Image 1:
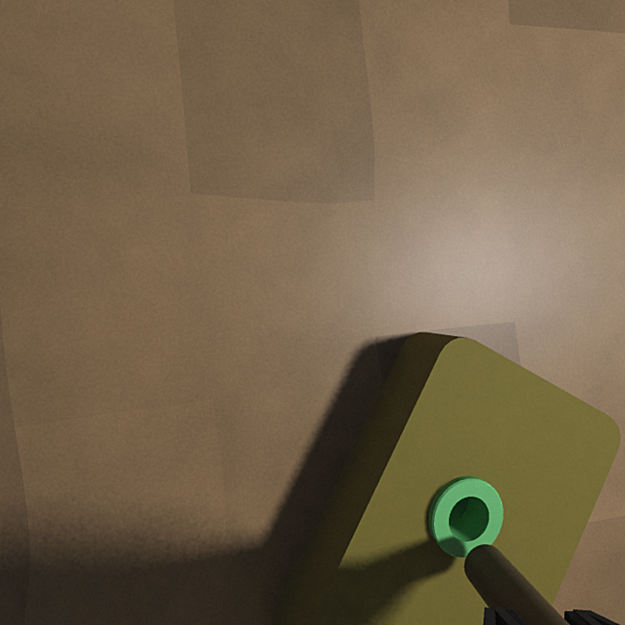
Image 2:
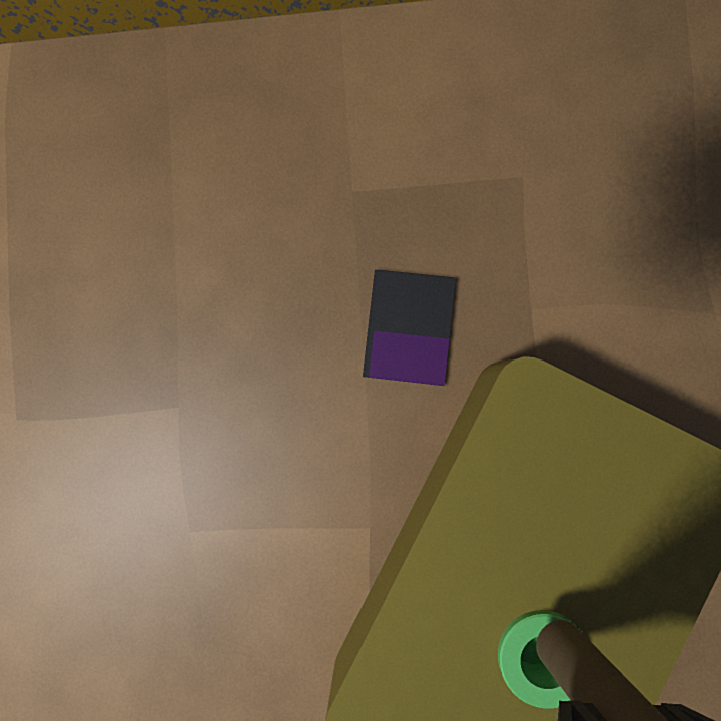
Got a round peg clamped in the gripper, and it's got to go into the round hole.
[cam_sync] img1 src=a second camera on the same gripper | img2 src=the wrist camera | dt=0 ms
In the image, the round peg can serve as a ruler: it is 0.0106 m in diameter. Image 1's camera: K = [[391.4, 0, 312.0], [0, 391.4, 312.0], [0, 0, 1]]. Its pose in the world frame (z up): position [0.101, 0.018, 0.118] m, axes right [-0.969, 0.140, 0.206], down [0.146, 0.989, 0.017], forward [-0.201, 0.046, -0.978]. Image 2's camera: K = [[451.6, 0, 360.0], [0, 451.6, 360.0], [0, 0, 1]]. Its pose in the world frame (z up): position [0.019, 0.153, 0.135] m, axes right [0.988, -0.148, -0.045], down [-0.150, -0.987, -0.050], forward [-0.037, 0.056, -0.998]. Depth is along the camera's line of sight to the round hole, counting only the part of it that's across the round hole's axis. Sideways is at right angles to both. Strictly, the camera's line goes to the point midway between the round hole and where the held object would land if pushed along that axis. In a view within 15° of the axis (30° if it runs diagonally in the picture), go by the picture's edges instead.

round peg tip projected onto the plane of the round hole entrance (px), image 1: (467, 548)
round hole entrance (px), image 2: (546, 662)
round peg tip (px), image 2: (559, 644)
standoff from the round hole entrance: 7 mm
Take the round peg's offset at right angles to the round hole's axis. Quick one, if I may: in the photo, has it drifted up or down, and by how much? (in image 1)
Down, 6 mm
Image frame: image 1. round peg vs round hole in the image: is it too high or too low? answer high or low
low
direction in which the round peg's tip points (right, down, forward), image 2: [-0.08, 0.02, 1.00]
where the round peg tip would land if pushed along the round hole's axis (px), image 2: (547, 627)
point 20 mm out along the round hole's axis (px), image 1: (524, 568)
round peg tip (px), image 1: (484, 565)
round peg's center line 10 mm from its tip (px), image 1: (507, 593)
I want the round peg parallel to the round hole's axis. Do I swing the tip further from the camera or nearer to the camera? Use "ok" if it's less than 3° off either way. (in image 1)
nearer
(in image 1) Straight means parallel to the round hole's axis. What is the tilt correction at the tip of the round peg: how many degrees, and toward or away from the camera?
7° toward the camera
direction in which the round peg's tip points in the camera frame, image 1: [-0.08, 0.02, 1.00]
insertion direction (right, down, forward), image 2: [0.04, 0.05, 1.00]
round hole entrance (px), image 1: (469, 519)
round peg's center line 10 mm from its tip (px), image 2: (586, 675)
